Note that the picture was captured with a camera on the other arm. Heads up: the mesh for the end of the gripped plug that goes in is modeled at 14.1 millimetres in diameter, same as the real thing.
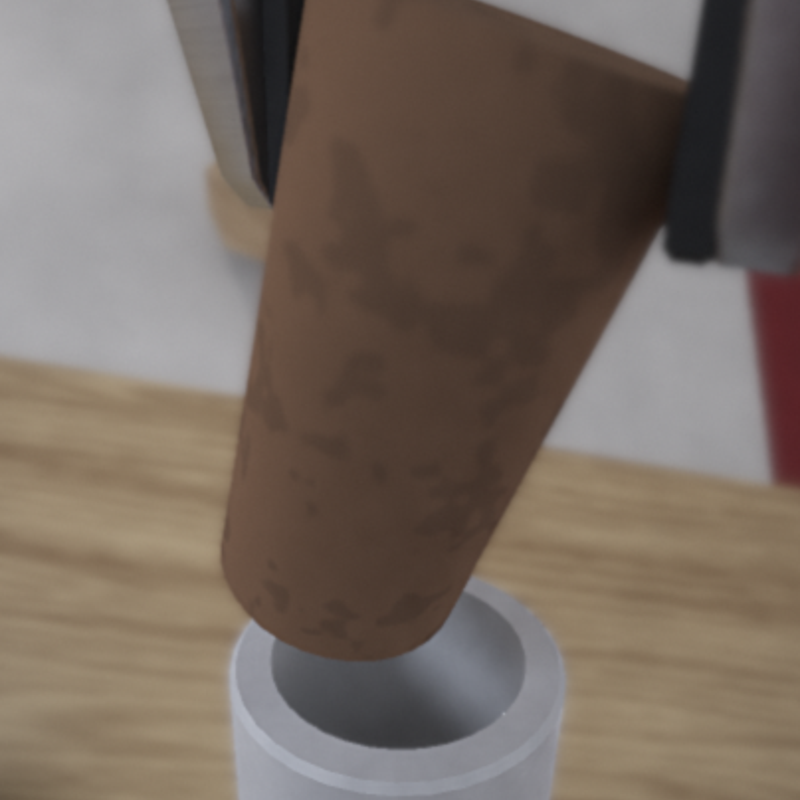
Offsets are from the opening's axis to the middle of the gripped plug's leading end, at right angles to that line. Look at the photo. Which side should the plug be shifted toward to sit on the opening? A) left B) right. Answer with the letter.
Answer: B

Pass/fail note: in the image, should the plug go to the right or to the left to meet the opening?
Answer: To the right

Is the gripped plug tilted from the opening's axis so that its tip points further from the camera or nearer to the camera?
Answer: Further

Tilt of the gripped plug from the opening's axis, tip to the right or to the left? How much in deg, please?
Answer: Left, 14°

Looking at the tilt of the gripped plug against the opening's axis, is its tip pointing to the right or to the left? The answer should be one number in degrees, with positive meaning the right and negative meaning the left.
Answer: -14

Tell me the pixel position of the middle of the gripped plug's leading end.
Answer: [342, 559]

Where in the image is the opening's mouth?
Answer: [398, 649]

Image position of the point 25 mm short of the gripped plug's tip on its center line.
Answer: [504, 85]

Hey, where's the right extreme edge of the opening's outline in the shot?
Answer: [523, 649]

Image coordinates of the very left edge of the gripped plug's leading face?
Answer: [222, 537]

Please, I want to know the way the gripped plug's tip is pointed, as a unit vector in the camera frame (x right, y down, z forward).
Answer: [-0.29, 0.79, 0.55]

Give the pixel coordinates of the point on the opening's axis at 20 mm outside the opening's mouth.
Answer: [410, 315]

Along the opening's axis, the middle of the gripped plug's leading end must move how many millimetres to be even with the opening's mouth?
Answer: 6.2 mm

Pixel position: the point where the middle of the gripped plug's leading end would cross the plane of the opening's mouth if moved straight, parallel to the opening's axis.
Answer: [342, 649]

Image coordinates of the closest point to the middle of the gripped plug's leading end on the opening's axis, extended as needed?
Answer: [401, 559]

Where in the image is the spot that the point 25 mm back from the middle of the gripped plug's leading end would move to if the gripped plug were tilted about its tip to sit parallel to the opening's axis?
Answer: [340, 51]
